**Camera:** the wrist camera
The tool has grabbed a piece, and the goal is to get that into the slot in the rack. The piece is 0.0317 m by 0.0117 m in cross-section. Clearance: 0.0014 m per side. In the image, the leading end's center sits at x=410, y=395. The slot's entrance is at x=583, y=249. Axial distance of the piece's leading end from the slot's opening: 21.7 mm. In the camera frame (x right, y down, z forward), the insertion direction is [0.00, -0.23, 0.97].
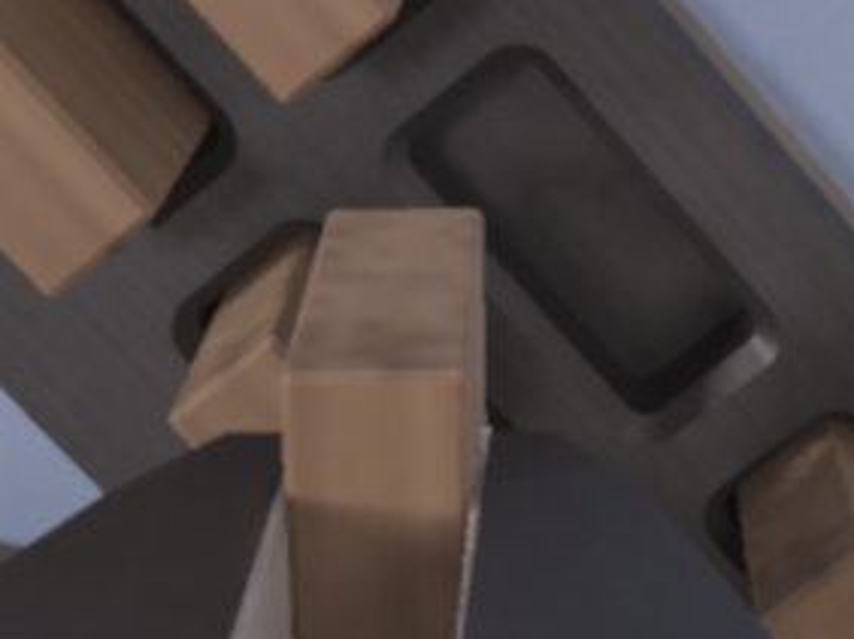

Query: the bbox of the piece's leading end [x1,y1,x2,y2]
[337, 214, 479, 568]
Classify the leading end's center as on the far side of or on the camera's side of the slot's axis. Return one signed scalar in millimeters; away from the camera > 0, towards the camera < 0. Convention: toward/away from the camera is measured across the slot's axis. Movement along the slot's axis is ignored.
4.7
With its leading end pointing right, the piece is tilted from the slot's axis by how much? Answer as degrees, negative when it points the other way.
-1
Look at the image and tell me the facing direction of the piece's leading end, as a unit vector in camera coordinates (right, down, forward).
[-0.02, -0.25, 0.97]
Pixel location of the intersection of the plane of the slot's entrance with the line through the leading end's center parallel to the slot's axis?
x=432, y=284
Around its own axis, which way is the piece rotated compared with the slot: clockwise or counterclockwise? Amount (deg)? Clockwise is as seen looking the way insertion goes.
40° clockwise
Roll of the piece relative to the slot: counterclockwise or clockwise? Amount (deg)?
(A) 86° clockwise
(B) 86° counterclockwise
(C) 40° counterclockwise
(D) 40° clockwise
D
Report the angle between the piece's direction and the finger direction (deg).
2
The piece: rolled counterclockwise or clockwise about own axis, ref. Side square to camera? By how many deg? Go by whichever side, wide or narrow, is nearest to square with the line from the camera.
9° counterclockwise
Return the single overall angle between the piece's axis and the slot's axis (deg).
2
